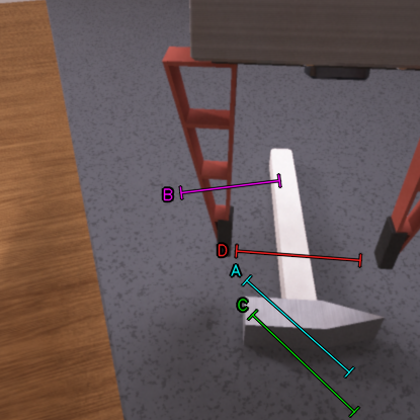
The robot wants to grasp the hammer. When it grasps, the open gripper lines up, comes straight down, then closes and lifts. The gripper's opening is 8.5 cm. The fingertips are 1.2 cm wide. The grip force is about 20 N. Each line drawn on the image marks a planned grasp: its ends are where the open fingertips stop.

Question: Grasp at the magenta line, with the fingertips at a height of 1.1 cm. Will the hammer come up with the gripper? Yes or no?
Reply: No
